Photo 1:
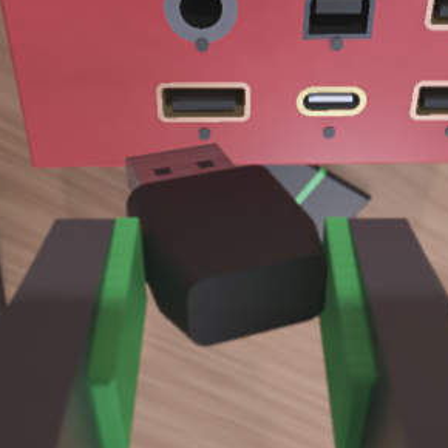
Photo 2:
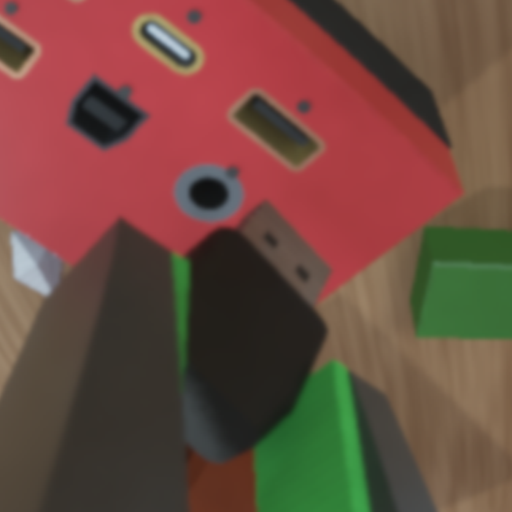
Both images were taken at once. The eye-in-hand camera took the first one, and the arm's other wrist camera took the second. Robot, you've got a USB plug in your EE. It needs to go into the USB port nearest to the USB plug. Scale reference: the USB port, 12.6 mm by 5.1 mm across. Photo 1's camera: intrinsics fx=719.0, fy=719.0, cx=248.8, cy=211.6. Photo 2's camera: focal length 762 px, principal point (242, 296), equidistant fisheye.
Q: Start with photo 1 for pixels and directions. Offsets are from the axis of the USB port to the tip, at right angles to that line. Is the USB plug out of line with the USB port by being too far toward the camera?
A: Yes

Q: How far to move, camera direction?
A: 1.5 mm away from the camera.

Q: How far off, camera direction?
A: 1.5 mm too close to the camera.

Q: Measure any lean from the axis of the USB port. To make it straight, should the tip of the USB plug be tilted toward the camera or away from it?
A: The tip should be tilted 8° toward the camera.

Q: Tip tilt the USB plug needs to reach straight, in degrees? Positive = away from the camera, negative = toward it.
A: -8°

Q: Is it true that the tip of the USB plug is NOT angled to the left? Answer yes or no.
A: no

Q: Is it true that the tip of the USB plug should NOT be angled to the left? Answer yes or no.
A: yes

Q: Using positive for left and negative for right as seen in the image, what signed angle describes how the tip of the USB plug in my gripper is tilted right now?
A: 18°

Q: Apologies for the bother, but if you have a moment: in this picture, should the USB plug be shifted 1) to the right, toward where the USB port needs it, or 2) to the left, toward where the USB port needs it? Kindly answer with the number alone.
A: 1

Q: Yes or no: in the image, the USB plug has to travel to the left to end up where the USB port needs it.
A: No

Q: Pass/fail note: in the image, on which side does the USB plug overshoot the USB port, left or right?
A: Left
